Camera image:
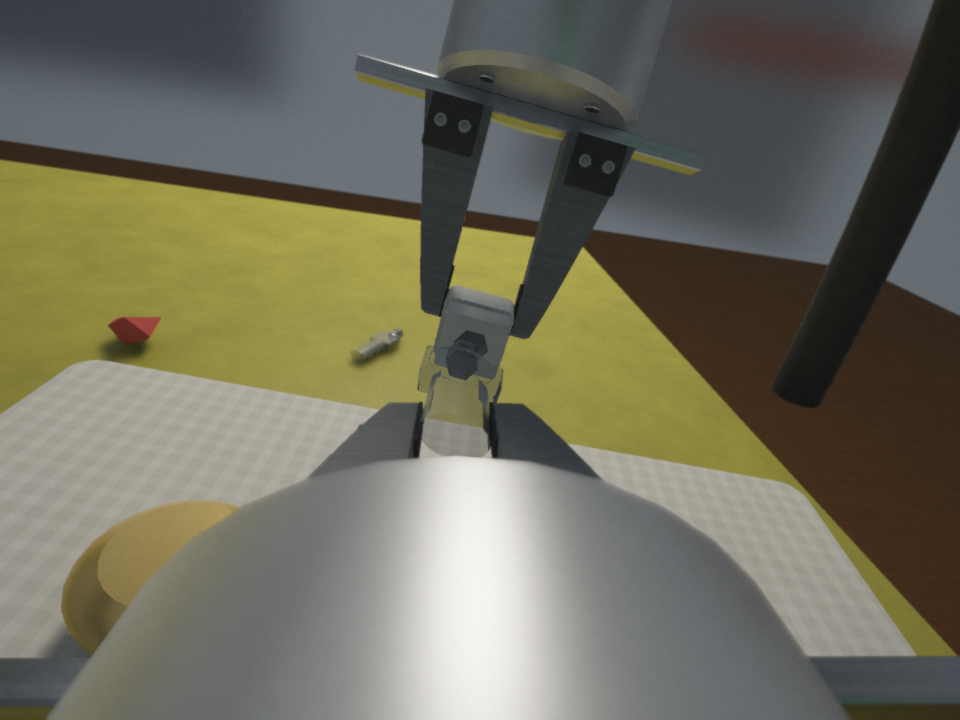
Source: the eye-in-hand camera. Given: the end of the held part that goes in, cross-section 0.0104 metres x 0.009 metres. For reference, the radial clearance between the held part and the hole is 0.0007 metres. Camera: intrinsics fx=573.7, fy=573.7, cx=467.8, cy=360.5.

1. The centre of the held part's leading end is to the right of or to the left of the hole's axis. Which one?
Left
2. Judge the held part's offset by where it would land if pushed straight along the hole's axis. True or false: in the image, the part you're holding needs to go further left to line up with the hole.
False
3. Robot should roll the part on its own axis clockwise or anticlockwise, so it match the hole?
anticlockwise
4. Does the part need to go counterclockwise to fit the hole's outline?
Yes
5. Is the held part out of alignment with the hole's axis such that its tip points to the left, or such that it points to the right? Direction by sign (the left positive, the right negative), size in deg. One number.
1
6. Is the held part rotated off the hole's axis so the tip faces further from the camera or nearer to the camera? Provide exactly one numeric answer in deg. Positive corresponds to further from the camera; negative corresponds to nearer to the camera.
9
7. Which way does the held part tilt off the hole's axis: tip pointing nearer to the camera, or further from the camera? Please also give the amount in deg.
Further, 9°
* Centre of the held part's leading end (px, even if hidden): x=462, y=353
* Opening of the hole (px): x=471, y=346
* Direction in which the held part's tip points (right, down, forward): [0.02, -0.27, 0.96]
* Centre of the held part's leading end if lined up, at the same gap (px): x=469, y=354
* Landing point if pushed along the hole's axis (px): x=464, y=346
